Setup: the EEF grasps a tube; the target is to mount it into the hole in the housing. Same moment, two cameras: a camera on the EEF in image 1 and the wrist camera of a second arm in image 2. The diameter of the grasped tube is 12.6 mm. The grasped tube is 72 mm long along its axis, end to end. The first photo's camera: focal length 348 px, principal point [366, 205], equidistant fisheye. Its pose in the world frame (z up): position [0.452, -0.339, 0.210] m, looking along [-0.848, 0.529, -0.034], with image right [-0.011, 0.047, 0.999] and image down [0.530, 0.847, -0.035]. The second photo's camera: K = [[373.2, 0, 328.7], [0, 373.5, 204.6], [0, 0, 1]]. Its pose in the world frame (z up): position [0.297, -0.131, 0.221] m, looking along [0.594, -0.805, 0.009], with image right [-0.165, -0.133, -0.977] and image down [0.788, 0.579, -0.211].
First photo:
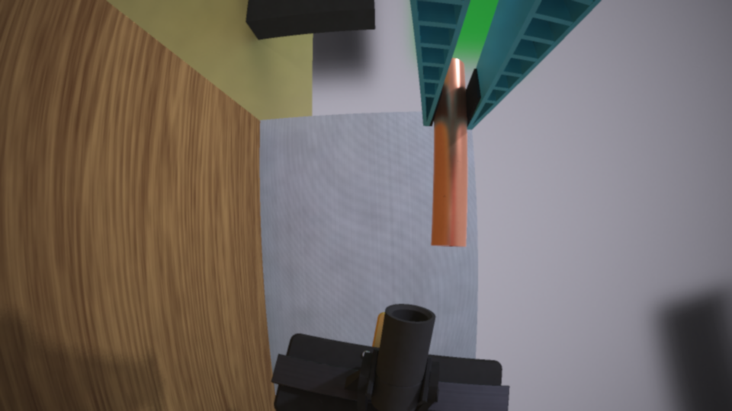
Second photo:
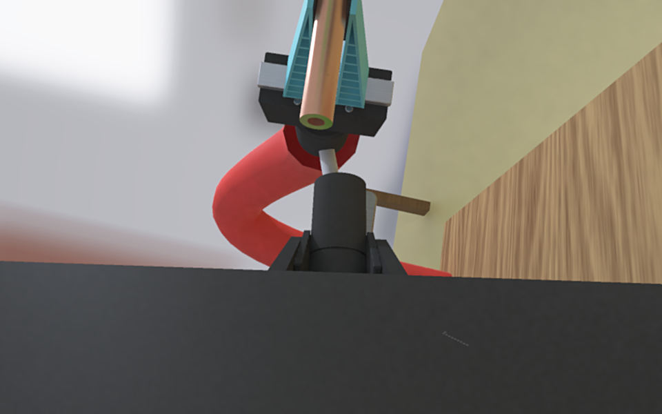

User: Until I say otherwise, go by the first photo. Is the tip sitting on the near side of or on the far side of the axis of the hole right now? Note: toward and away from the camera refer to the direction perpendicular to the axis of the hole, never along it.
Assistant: far side
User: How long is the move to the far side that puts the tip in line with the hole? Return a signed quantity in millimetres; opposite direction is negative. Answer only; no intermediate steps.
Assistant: -3.4
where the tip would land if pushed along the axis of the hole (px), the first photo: [436, 313]
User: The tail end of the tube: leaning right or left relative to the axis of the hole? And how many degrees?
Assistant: 5.9° left
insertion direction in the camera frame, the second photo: [-0.04, 0.90, -0.43]
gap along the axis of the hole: 25.8 mm
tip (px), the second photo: [316, 121]
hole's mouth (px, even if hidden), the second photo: [340, 185]
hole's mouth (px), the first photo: [410, 312]
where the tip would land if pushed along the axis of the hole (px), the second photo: [312, 181]
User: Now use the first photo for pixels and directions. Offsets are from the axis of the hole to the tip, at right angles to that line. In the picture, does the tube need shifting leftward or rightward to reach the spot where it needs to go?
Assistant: It needs shifting leftward.
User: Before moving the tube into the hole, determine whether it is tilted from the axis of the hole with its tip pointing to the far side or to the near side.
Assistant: near side
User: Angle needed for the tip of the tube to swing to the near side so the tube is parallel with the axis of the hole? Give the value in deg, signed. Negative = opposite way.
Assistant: -11.1
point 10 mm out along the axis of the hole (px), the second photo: [340, 161]
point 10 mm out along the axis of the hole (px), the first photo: [414, 287]
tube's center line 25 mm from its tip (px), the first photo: [450, 176]
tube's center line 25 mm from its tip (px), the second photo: [324, 64]
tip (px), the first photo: [448, 246]
